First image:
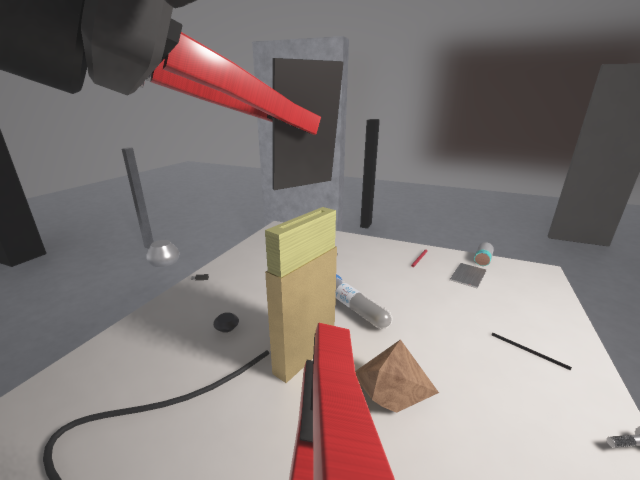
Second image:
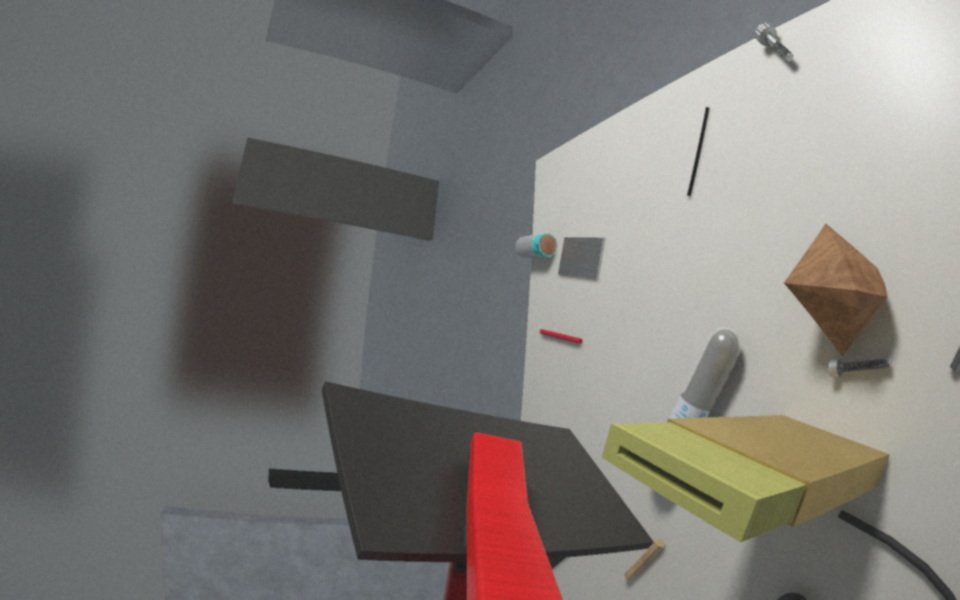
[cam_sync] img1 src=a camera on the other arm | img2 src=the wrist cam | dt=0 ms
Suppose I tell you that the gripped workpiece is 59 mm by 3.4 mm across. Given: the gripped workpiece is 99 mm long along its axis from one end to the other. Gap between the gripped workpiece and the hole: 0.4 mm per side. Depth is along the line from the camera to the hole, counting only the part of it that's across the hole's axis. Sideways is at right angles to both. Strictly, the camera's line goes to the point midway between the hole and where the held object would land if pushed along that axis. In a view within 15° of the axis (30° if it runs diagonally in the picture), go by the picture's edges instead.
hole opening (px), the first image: (303,218)
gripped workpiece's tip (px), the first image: (303,184)
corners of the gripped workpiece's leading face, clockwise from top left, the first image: (272,189), (329,179), (331,180), (274,190)
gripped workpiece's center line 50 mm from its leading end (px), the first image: (306,127)
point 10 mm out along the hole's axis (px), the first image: (303,208)
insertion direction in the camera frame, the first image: [-0.01, 0.91, 0.41]
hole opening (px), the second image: (665,476)
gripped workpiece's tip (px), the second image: (606,484)
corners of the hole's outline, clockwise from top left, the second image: (619,445), (723,503), (719,513), (617,453)
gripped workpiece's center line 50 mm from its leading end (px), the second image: (494,477)
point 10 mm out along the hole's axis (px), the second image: (648,479)
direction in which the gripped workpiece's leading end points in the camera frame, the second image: [0.81, 0.27, 0.51]
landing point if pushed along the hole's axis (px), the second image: (665,477)
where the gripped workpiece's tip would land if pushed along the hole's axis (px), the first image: (303,218)
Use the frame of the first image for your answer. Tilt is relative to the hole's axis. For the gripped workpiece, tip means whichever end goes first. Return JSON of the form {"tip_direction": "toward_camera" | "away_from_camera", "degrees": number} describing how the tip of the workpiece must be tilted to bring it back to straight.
{"tip_direction": "toward_camera", "degrees": 8}
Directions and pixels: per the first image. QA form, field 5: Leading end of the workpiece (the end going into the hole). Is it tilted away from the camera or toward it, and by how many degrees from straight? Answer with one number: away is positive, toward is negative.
8°
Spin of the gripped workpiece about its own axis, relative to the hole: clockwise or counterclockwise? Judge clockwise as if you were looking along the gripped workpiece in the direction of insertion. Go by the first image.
clockwise
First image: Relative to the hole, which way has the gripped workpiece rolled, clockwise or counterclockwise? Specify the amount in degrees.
clockwise, 19°
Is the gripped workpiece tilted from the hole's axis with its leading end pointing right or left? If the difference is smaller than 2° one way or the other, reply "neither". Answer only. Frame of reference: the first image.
left
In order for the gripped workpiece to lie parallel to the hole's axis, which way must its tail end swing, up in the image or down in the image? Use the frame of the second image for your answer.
down
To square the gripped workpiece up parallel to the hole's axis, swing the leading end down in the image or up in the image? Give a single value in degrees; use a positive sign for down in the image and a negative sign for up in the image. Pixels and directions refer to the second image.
-5
